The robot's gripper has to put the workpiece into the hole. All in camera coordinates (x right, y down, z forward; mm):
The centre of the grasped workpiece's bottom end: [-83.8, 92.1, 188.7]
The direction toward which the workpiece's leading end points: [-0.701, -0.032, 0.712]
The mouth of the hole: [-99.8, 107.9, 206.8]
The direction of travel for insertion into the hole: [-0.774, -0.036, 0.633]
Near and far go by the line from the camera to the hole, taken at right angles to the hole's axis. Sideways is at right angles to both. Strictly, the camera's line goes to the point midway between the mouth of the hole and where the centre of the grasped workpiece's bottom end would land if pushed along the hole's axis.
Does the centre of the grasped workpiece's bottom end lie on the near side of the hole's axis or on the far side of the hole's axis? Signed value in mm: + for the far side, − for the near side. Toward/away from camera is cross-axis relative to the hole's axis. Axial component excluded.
-15.0
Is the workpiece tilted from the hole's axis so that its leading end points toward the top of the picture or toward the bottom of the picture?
up
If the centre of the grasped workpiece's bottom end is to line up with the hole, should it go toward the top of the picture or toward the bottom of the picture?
down
